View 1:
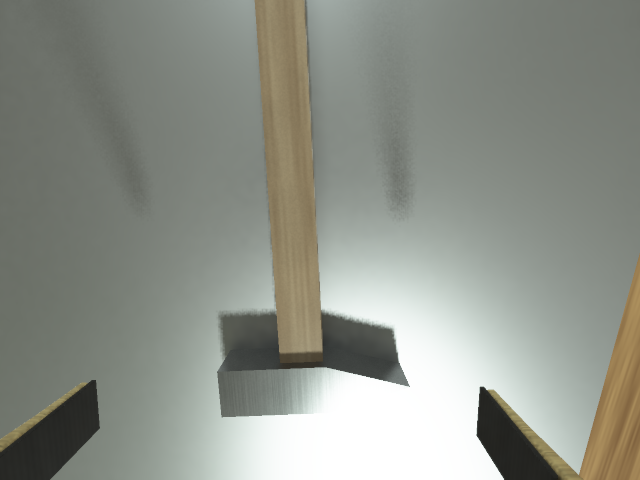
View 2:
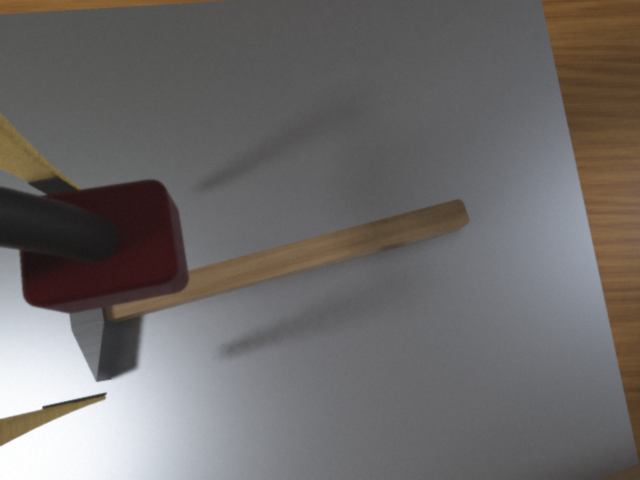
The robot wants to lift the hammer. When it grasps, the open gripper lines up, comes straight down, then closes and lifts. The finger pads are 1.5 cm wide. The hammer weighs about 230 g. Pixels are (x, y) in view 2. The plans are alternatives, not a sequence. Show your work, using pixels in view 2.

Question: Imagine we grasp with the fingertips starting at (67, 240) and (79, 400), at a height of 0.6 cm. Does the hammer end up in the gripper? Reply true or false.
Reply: Way in: clear.
The fingers overlap it by 1.4 cm from their tips.
They only catch its edge, so the first finger pushes it aside.
Answer: false

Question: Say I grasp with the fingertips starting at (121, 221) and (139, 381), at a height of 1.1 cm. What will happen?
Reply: Way in: clear.
The fingers overlap it by 0.4 cm from their tips.
Width at the pads: 1.8 cm
Once gripped, the pads press on it head-on.
Weight: about 230 g
Center of mass: (127, 299), 0.3 cm horizontally from the middle of where it's gripped
The pads can hold that.
Answer: It's held firmly, and lifts cleanly.

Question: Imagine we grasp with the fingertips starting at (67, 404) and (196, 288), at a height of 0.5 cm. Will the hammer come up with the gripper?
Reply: Way in: a finger hits the hammer at (199, 294).
Answer: No.

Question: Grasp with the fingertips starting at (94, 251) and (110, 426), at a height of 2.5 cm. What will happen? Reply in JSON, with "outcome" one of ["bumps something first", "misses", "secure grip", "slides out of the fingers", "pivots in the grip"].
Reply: Way in: clear.
Between the pads: nothing. They close 0.5 cm short of it.
Answer: {"outcome": "misses"}

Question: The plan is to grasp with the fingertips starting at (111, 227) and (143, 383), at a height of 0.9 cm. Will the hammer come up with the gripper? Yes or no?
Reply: Way in: clear.
The fingers overlap it by 0.6 cm from their tips.
Width at the pads: 1.7 cm
Once gripped, the pads press on it head-on.
Weight: about 230 g
Center of mass: (127, 299), 0.2 cm horizontally from the middle of where it's gripped
The pads can hold that.
Answer: Yes

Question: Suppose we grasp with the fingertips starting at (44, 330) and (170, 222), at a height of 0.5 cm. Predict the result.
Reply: Way in: clear.
The fingers overlap it by 1.5 cm from their tips.
Width at the pads: 3.0 cm
Once gripped, the pads press on it head-on.
Weight: about 230 g
Center of mass: (127, 299), 2.6 cm horizontally from the middle of where it's gripped
The pads can hold that.
Answer: It's held firmly, and lifts cleanly.
